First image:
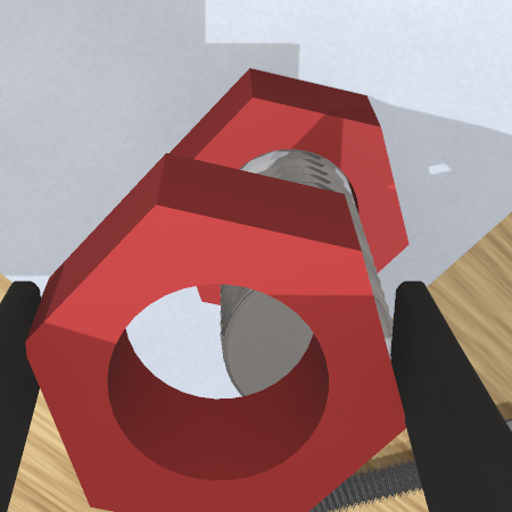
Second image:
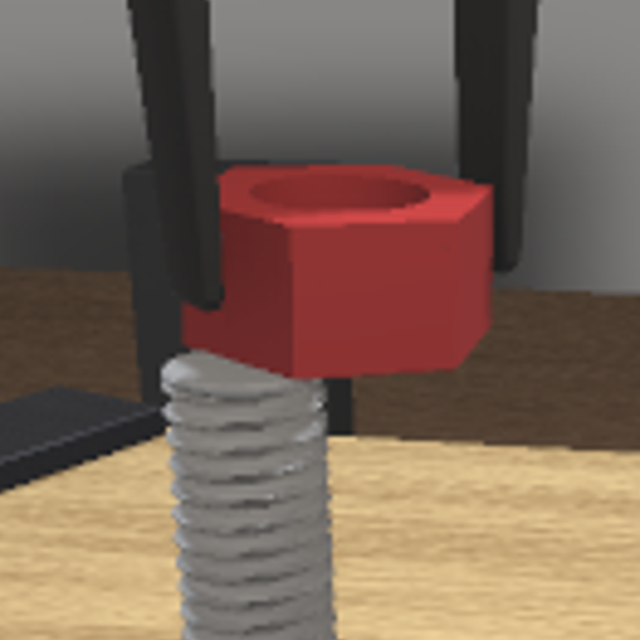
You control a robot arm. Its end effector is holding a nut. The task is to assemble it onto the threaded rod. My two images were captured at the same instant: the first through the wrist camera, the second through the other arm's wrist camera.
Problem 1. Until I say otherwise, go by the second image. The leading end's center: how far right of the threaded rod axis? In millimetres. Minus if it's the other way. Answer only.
+12

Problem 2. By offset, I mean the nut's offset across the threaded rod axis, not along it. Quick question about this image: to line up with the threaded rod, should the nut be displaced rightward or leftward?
It should be displaced leftward.

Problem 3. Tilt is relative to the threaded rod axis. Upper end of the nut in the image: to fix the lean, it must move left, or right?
left

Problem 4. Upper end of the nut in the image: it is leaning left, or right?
right

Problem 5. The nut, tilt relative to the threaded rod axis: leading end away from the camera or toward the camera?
away

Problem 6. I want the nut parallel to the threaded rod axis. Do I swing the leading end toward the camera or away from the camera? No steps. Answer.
toward

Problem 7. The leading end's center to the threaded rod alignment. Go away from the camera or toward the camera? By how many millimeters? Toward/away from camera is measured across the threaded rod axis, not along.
away, 2 mm

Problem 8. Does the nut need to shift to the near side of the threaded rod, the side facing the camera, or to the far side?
far
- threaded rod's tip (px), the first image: [308, 351]
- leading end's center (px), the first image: [219, 313]
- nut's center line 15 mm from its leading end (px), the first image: [218, 377]
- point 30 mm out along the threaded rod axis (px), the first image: [332, 509]
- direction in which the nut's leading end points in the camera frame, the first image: [0.01, -0.44, 0.90]
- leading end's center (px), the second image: [341, 337]
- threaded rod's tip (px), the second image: [243, 364]
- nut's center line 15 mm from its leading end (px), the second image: [340, 210]
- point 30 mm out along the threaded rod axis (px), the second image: [227, 104]
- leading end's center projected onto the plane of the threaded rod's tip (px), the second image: [342, 364]
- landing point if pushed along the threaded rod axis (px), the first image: [219, 300]

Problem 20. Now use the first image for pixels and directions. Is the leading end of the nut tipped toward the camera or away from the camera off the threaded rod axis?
away
